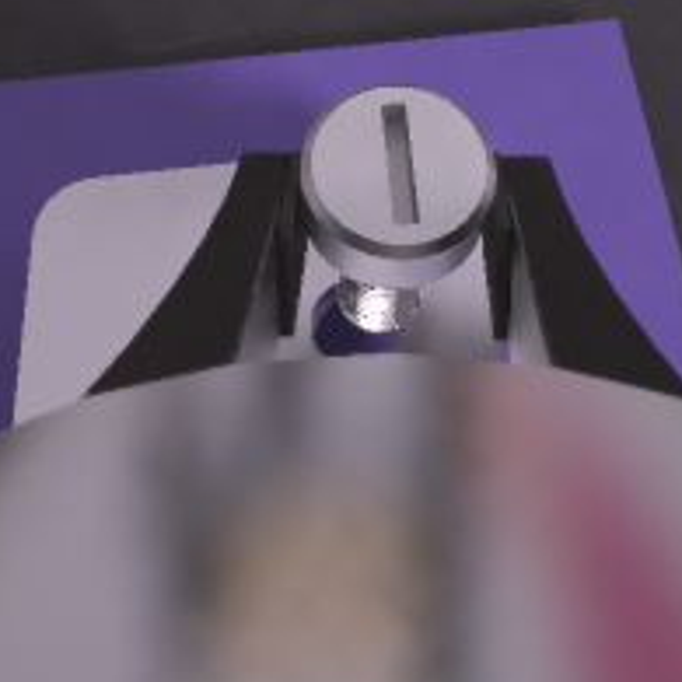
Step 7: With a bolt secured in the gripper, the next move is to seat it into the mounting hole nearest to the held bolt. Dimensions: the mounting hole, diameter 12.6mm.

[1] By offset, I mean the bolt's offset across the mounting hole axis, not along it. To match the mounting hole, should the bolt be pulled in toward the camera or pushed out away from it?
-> Pulled in
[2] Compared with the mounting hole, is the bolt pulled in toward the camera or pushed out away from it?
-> Pushed out
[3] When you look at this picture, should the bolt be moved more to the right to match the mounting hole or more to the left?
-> left
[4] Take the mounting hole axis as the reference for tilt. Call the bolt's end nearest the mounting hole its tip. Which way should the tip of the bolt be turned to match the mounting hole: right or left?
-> Right
